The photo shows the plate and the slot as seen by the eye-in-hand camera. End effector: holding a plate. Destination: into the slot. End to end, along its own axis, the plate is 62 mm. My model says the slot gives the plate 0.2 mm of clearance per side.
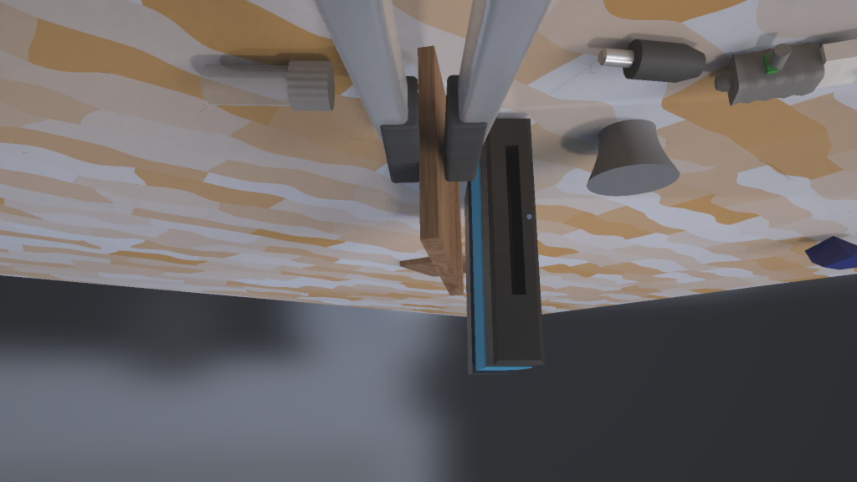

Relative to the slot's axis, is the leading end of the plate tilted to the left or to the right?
right

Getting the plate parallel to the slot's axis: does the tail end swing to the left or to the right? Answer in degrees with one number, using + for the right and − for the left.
10.2

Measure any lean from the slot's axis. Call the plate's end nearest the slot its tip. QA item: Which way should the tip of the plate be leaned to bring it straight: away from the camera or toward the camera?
The tip should be leaned 1.6° away from the camera.

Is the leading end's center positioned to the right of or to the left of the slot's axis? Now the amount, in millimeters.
left, 22.3 mm

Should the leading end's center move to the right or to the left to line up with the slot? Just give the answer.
right

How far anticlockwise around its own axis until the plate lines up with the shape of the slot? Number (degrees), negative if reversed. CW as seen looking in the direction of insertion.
-1.2

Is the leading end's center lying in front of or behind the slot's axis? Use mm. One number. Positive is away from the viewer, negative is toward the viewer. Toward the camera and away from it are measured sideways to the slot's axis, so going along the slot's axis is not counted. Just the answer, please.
-9.2

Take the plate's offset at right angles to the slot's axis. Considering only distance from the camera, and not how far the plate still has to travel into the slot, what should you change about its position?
Move it farther from the camera

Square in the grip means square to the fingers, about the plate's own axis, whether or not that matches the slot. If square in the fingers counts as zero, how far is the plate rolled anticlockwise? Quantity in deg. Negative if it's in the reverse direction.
-0.4
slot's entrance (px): (515, 216)
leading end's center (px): (454, 218)
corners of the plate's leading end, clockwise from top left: (445, 149), (457, 148), (463, 295), (450, 295)
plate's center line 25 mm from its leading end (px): (445, 191)
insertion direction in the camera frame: [0.01, 0.26, 0.97]
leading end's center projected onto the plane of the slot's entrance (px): (454, 220)
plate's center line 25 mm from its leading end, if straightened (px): (457, 196)
